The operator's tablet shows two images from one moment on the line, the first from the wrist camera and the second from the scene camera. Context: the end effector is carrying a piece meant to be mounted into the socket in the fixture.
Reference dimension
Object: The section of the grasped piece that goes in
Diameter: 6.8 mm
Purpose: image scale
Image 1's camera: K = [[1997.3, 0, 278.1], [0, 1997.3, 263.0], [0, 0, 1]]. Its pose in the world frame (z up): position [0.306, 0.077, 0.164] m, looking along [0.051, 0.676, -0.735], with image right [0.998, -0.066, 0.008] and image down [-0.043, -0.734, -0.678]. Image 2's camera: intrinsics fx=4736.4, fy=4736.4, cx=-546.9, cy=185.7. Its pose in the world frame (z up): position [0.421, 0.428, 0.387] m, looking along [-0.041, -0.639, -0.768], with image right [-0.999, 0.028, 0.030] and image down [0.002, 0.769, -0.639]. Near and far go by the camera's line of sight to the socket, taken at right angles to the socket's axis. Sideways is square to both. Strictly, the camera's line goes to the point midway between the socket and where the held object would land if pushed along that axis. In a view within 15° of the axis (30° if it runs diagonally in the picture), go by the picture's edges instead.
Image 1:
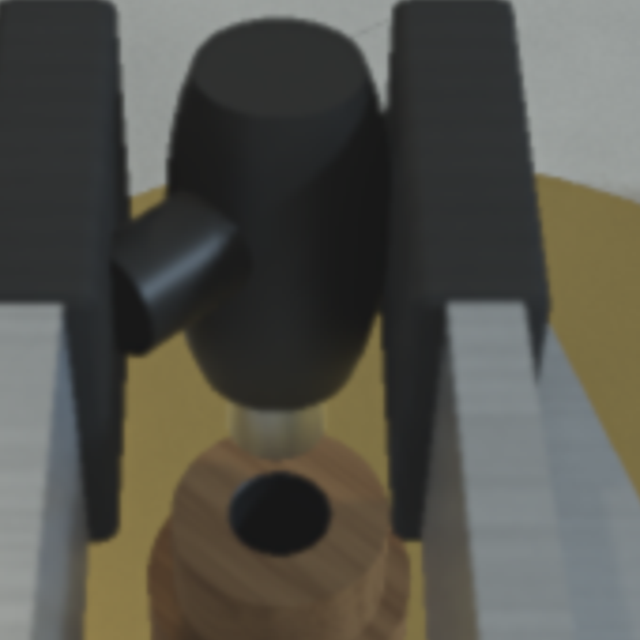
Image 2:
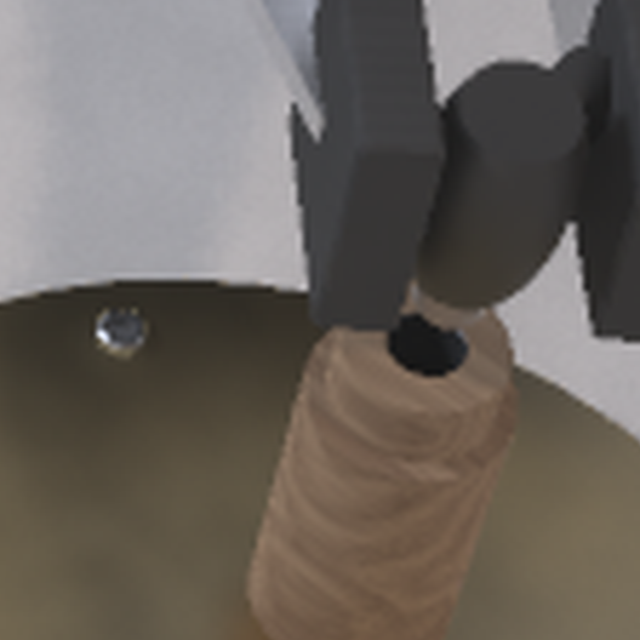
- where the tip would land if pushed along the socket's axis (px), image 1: (275, 498)
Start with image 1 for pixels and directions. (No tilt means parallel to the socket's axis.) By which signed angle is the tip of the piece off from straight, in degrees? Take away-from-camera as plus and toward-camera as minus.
-7.1°
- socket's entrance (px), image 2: (426, 344)
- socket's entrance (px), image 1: (279, 513)
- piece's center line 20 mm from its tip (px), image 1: (278, 204)
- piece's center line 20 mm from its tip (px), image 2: (495, 179)
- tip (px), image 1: (276, 427)
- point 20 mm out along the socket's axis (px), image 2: (468, 206)
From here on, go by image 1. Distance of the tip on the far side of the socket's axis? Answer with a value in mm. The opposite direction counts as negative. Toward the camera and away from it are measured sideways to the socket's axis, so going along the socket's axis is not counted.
1.3
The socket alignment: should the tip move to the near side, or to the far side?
near side
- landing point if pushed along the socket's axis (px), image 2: (431, 355)
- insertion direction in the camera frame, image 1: [-0.01, 0.68, 0.73]
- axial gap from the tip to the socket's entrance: 8.4 mm
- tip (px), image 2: (448, 298)
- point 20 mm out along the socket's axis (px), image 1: (282, 333)
